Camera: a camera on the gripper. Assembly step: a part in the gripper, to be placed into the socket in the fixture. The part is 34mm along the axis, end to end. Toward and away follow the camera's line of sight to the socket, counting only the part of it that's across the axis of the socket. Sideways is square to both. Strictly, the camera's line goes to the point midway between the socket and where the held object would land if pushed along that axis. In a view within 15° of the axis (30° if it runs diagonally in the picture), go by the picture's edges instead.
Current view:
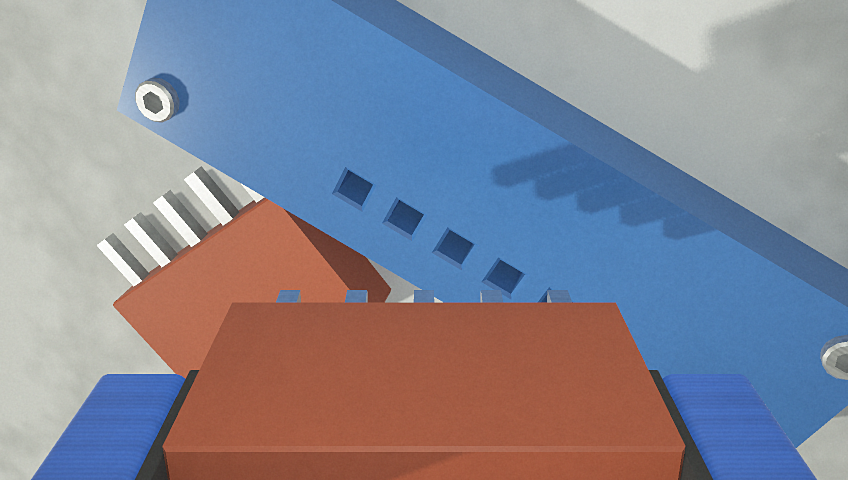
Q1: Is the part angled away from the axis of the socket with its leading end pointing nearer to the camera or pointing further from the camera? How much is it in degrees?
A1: 12° further
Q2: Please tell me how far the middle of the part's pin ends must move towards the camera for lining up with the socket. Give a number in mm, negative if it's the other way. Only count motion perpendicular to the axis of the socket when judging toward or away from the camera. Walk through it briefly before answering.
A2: Leading end at [423, 299], socket at [454, 249]
Gap along the axis ≈ 14.8 mm
Pushed straight in, it lands at [452, 240]
Its miss has a component of 6.6 px nearer to the camera
Scale that way ≈ 6.2 px/mm
Offset = 6.6 / 6.2 = 1.1 mm
=> -1.1
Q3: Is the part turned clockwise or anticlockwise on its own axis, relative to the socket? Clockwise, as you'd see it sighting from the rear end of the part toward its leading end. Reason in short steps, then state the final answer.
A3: Across its leading end, its midline runs from [281, 299] to [566, 299]
Matched to the socket, that would run from [293, 237] to [546, 356]
So it's rolled about 28° anticlockwise
=> Anticlockwise
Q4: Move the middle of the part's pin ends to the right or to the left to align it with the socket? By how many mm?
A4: 0.8 mm right
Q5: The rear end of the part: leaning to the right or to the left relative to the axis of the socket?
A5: Right
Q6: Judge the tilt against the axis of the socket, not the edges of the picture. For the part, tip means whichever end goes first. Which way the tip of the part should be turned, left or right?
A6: It should be turned to the right.
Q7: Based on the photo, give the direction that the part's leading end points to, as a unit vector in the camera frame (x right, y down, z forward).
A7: [0.00, -0.39, 0.92]
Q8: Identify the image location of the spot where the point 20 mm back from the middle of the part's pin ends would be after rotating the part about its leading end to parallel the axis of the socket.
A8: [371, 407]
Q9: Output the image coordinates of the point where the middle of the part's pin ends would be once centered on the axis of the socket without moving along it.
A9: [427, 308]
